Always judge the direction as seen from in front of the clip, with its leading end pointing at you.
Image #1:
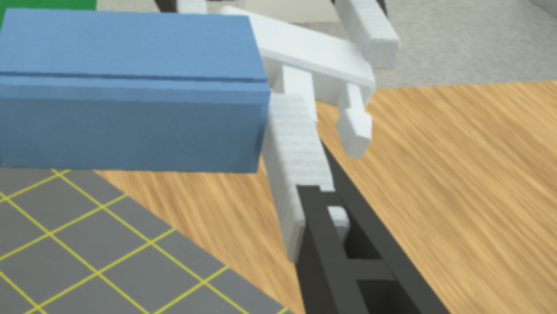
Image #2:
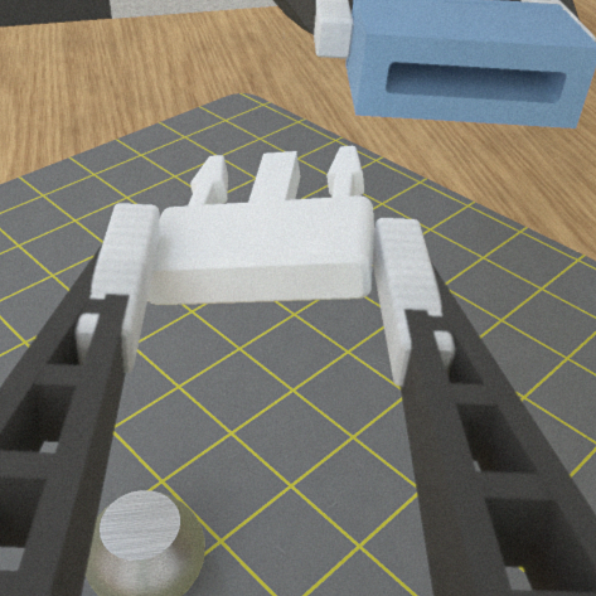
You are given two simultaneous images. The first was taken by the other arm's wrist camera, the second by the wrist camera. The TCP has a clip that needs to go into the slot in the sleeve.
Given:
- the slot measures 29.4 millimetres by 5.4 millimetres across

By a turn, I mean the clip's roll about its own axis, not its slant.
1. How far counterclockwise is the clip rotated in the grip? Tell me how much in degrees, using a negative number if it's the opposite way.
-12
